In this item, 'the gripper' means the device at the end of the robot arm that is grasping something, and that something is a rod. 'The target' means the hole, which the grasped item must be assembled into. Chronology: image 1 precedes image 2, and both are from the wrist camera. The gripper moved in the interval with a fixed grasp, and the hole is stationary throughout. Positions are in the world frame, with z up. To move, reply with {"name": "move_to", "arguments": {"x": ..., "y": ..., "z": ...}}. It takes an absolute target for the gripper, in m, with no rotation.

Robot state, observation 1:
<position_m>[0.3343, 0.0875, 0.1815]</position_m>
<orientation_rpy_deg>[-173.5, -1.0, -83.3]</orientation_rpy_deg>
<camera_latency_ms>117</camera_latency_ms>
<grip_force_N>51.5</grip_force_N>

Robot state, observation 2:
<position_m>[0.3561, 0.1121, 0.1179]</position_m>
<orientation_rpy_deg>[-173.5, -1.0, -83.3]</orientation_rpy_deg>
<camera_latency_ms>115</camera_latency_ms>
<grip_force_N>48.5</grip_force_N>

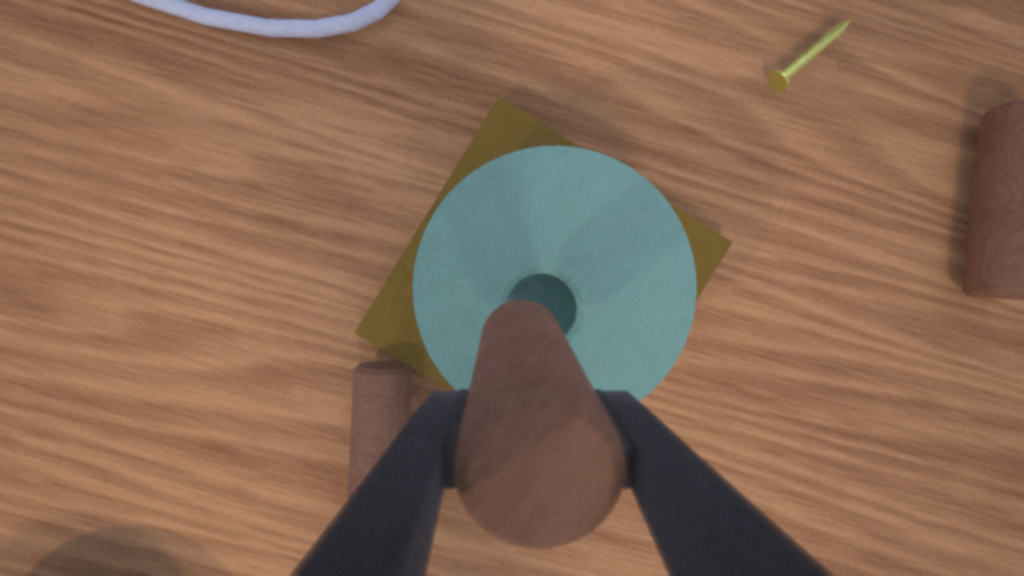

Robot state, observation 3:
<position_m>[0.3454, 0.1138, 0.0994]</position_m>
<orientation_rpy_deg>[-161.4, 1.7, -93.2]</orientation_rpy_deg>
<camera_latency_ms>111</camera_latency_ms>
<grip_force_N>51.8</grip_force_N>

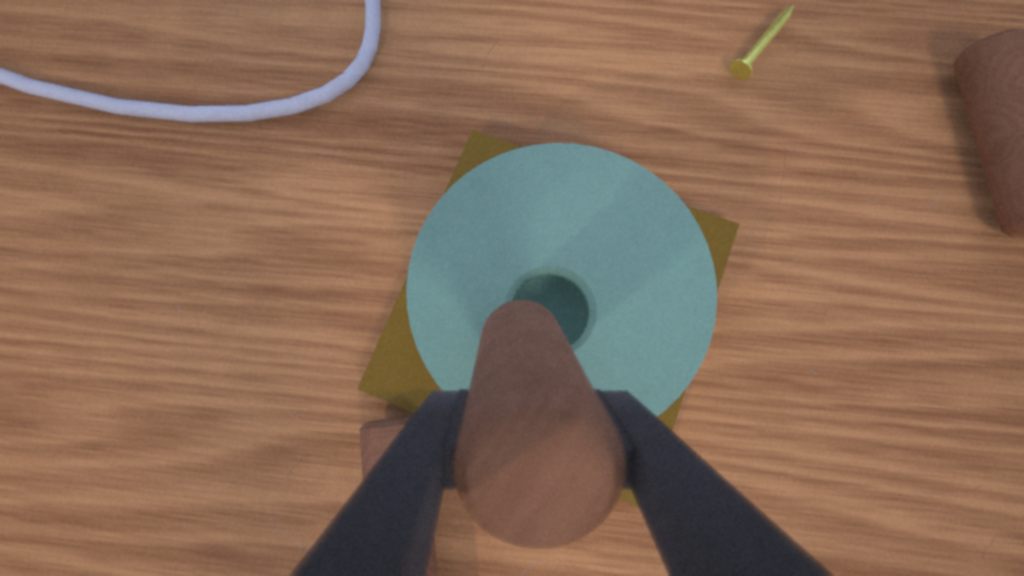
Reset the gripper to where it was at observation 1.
{"name": "move_to", "arguments": {"x": 0.3343, "y": 0.0875, "z": 0.1815}}
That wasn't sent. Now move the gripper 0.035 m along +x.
{"name": "move_to", "arguments": {"x": 0.3804, "y": 0.1138, "z": 0.0994}}
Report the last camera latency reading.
111 ms
